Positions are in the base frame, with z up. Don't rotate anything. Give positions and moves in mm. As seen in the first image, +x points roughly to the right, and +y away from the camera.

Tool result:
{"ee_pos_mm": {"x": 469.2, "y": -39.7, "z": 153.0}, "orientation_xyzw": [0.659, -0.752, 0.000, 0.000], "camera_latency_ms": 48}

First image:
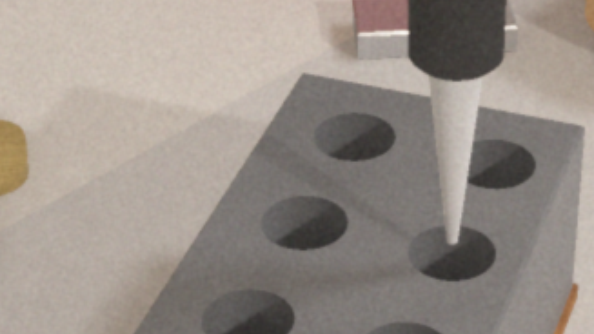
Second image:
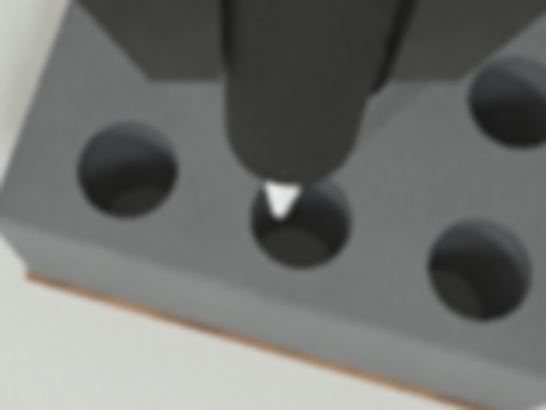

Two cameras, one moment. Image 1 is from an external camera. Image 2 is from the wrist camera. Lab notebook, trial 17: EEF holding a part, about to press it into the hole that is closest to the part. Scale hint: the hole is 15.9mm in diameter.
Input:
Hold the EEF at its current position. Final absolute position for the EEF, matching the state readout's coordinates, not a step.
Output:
{"x": 469.2, "y": -39.7, "z": 153.0}
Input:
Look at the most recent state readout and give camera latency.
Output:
48 ms
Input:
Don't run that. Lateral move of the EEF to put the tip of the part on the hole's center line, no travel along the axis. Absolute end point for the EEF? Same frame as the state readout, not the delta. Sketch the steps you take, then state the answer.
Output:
Now at {"x": 469.2, "y": -39.7, "z": 153.0}
Move by {"x": 0.5, "y": 3.4, "z": 0.0}
x: 469.2 + 0.5 = 469.7
y: -39.7 + 3.4 = -36.3
z: 153.0 + 0.0 = 153.0
Answer: {"x": 469.7, "y": -36.3, "z": 153.0}
